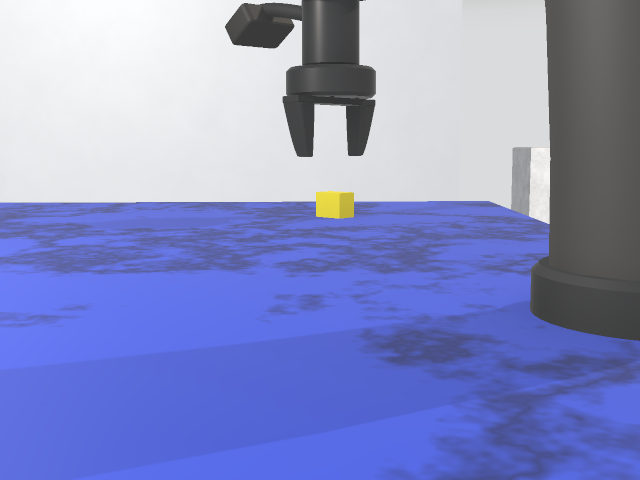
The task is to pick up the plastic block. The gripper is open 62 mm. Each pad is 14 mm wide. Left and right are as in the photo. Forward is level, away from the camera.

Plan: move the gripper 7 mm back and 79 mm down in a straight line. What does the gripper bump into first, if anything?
The table
